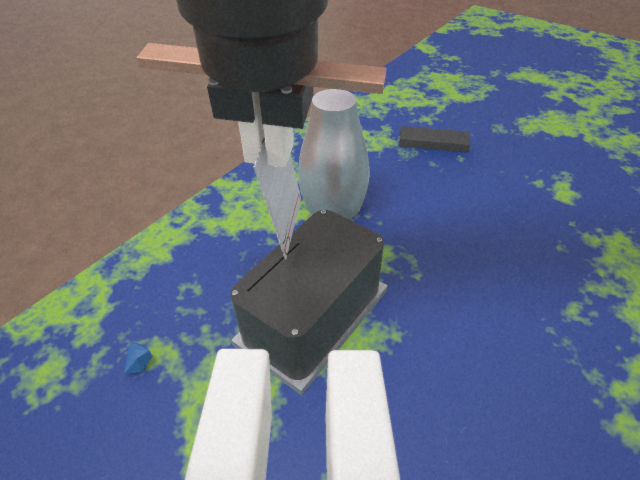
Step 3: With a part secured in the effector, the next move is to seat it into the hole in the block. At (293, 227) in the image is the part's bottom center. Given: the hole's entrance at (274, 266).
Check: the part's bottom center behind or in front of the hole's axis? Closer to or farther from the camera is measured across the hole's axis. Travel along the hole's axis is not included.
behind
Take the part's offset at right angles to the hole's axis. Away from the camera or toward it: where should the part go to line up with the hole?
Toward it
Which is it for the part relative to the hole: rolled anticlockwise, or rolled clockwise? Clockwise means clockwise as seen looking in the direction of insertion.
anticlockwise
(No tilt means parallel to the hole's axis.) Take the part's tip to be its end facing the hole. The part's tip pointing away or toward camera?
away
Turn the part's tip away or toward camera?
toward
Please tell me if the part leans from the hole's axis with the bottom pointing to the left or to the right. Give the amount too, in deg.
right, 7 degrees
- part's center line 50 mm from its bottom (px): (279, 177)
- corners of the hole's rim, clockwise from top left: (247, 289), (297, 243), (299, 244), (249, 290)
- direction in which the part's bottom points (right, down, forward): [0.13, 0.59, 0.79]
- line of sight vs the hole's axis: 41 degrees
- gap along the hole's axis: 17 mm
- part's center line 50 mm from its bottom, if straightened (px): (288, 170)
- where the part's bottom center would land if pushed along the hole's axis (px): (294, 244)
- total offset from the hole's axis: 25 mm
